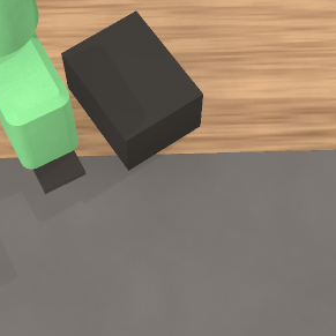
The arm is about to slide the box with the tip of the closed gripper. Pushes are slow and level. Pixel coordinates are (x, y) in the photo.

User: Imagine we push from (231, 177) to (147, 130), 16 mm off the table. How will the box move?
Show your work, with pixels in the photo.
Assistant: In the photo, it goes mostly left.
The center of mass is at (132, 90).
The push's line passes below the center of mass.
Pushing left, below the center of mass, turns it clockwise.
Answer: It slides, and turns clockwise by about 10° (seen from above).
